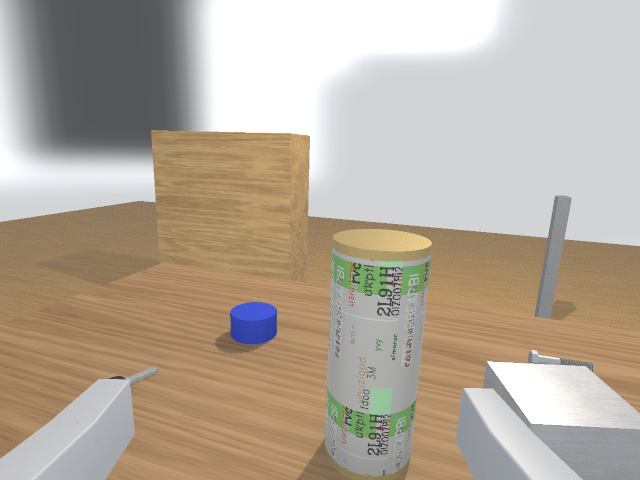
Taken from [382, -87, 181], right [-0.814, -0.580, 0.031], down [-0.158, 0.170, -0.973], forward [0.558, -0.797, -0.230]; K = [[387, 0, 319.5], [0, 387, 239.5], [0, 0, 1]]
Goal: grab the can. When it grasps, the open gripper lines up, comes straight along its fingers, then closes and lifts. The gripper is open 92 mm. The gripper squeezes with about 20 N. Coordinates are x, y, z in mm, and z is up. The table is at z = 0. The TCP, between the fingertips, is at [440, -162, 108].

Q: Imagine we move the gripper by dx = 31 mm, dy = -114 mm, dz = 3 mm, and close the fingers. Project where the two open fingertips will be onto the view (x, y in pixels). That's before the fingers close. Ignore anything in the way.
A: [299, 275] and [462, 279]

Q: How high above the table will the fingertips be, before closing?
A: 111 mm

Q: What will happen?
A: It's held firmly, and lifts cleanly.

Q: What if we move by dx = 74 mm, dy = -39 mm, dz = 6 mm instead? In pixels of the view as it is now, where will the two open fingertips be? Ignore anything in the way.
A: [126, 290] and [324, 295]

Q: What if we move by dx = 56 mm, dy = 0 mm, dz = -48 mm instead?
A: [64, 458] and [300, 463]

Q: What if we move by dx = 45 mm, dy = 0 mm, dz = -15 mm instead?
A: [67, 394] and [326, 400]

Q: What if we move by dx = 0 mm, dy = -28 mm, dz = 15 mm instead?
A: [211, 323] and [488, 331]

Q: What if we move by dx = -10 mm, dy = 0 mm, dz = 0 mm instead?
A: [153, 423] and [498, 431]

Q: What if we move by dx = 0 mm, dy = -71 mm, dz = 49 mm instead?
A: [295, 208] and [524, 215]

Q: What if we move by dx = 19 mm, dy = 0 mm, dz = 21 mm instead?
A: [92, 318] and [402, 327]
